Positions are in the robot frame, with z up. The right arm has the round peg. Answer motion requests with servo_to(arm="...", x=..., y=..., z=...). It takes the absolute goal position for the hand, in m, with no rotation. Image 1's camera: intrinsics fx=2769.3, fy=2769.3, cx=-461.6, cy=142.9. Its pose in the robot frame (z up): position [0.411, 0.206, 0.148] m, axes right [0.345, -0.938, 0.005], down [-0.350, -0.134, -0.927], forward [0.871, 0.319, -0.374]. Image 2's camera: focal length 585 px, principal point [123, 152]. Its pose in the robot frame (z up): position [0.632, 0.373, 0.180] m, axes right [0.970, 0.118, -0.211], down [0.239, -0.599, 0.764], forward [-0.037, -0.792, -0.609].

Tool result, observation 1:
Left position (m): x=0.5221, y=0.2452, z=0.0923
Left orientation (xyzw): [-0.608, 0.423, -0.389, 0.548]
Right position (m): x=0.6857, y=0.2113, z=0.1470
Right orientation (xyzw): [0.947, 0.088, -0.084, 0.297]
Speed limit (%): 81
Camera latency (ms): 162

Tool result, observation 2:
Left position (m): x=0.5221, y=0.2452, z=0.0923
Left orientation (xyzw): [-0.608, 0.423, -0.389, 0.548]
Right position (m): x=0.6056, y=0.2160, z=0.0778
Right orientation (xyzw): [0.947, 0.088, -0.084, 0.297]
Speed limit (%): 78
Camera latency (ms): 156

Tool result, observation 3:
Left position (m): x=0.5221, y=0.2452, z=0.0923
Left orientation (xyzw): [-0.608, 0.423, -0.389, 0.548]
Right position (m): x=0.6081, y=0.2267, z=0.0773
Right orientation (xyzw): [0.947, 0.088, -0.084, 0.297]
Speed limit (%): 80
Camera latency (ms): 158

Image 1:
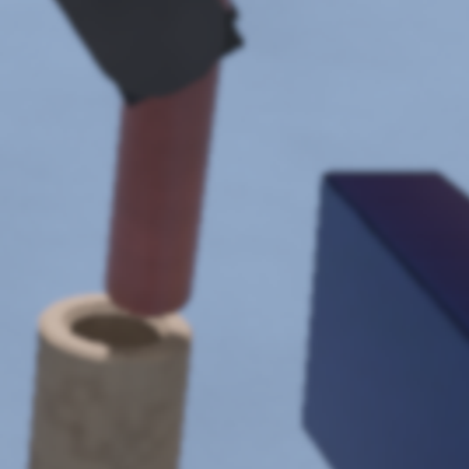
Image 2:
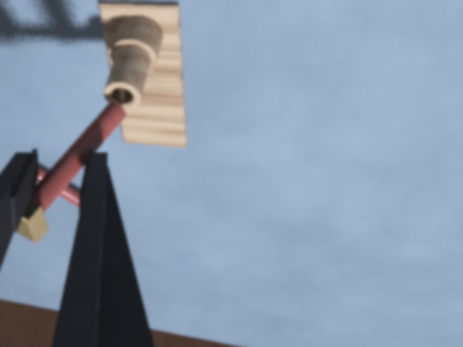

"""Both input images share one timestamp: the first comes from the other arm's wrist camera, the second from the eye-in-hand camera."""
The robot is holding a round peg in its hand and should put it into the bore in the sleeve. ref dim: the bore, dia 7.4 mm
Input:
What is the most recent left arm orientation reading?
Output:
[-0.608, 0.423, -0.389, 0.548]

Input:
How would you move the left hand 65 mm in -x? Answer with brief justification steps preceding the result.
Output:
Now at x=0.5221, y=0.2452, z=0.0923
Move by x=-0.0650, y=0.0000, z=0.0000
x: 0.5221 - 0.0650 = 0.4571
y: 0.2452 + 0.0000 = 0.2452
z: 0.0923 + 0.0000 = 0.0923
=> servo_to(arm="left", x=0.4571, y=0.2452, z=0.0923)

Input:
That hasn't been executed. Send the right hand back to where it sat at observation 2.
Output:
servo_to(arm="right", x=0.6056, y=0.2160, z=0.0778)

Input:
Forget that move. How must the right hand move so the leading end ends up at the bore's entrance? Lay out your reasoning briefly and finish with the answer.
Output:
Now at x=0.6081, y=0.2267, z=0.0773
Move by x=0.0004, y=0.0023, z=-0.0040
x: 0.6081 + 0.0004 = 0.6085
y: 0.2267 + 0.0023 = 0.2290
z: 0.0773 - 0.0040 = 0.0733
=> servo_to(arm="right", x=0.6085, y=0.2290, z=0.0733)
